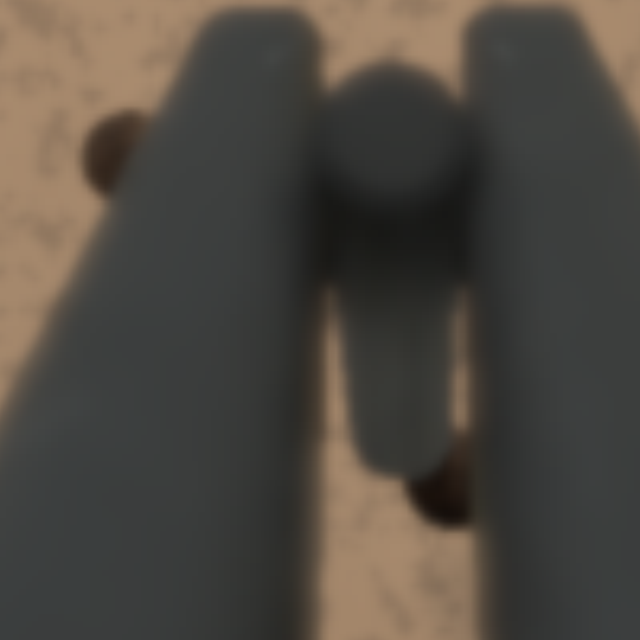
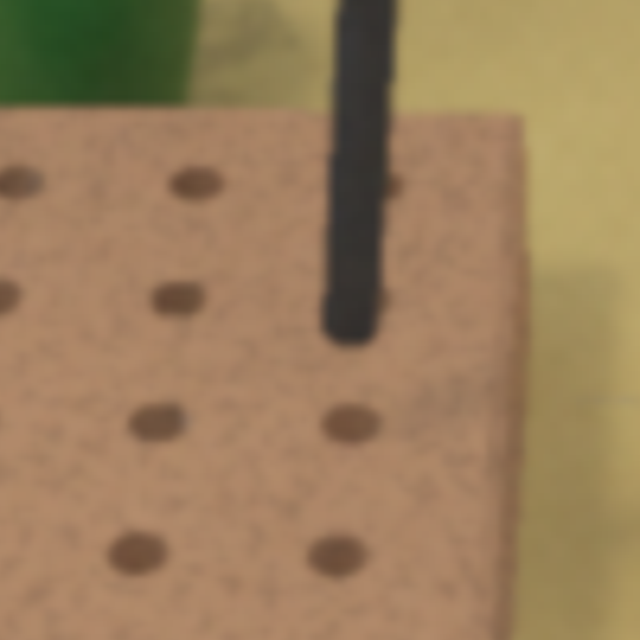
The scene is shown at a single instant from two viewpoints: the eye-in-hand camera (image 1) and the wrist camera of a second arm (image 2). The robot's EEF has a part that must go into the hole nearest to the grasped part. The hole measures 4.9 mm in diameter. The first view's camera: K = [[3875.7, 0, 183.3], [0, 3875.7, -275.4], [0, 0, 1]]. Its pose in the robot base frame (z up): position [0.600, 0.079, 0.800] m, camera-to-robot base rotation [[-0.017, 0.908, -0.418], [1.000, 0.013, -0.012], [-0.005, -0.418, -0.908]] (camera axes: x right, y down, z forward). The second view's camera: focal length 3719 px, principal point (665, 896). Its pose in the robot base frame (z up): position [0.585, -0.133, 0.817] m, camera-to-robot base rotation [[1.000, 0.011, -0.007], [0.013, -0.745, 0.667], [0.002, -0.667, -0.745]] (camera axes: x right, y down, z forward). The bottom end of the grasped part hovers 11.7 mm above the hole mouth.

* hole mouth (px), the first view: (454, 478)
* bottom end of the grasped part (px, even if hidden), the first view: (400, 430)
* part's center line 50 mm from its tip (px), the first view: (392, 187)
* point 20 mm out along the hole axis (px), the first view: (482, 361)
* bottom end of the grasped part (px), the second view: (349, 333)
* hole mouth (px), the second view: (351, 423)
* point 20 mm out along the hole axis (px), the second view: (335, 220)
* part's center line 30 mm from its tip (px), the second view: (366, 14)
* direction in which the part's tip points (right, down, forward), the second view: [-0.11, 0.62, 0.77]
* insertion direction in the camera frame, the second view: [0.00, 0.67, 0.75]
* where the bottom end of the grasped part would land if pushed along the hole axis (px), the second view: (358, 449)
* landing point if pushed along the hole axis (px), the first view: (388, 494)
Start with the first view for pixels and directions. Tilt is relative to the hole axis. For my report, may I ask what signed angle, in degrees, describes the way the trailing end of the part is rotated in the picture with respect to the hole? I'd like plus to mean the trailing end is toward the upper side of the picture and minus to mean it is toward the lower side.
-5.9°
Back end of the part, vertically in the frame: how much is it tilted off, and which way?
5.9°, down
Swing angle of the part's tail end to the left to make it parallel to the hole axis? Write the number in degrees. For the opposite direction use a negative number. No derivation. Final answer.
-3.0
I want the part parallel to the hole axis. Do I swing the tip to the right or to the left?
left
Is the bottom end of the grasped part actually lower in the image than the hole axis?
yes
